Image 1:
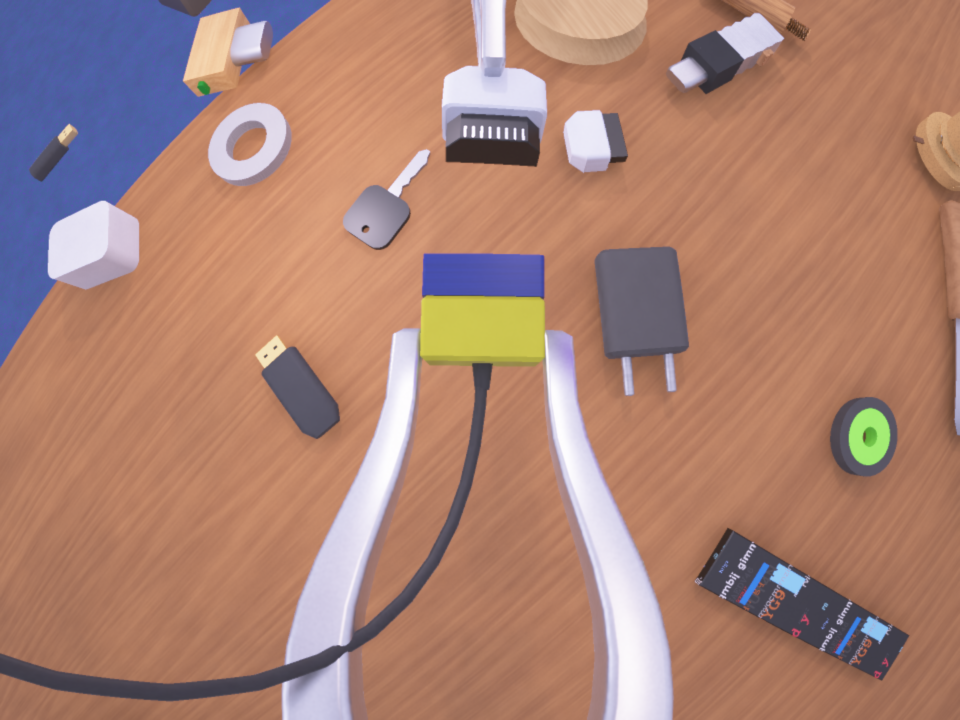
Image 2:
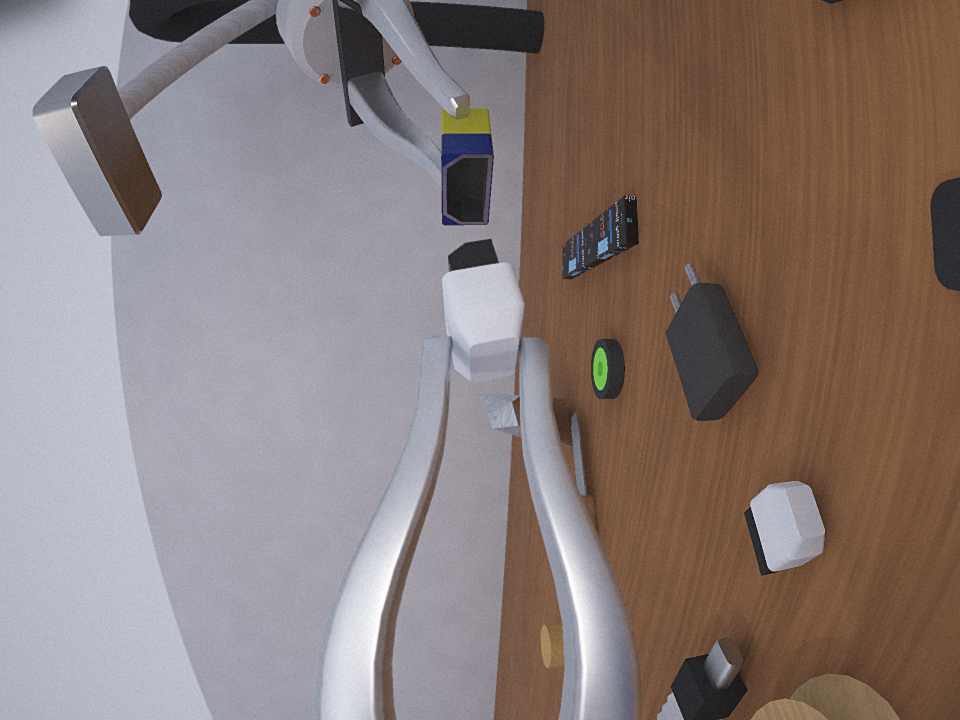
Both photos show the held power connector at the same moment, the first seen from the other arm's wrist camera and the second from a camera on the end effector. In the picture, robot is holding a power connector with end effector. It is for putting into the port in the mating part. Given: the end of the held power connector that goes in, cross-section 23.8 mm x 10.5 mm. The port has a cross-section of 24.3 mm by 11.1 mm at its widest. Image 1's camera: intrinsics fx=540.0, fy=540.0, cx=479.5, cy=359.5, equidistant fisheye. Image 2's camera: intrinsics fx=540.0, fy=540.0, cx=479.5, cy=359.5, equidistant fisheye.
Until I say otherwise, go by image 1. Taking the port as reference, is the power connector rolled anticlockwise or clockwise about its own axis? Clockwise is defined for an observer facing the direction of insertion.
Anticlockwise
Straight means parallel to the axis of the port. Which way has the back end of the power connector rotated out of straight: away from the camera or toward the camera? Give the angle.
Away from the camera, 10°
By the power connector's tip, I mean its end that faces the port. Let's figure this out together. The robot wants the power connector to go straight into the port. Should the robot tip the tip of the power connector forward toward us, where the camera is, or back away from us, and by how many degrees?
Back away from us, 10 degrees.
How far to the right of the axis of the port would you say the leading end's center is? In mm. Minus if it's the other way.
+2
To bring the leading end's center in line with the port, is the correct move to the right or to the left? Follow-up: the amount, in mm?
Left, 2 mm
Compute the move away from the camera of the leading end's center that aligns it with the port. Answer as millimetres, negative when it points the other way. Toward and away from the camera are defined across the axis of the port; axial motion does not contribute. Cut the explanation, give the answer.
0
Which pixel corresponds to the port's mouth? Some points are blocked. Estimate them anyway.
[483, 262]
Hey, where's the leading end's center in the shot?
[492, 152]
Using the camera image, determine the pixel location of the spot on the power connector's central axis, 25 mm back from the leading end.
[494, 83]
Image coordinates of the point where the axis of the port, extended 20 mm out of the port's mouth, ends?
[484, 185]
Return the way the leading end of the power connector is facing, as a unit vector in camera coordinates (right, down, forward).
[-0.03, 0.96, -0.27]
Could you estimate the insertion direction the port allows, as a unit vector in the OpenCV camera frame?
[-0.01, 1.00, -0.10]
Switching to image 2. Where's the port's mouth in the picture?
[466, 191]
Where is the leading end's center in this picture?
[469, 273]
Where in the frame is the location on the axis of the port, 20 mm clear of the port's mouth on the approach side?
[468, 241]
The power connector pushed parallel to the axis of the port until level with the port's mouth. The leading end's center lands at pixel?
[465, 196]
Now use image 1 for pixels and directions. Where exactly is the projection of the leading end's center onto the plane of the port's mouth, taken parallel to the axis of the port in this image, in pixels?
[491, 262]
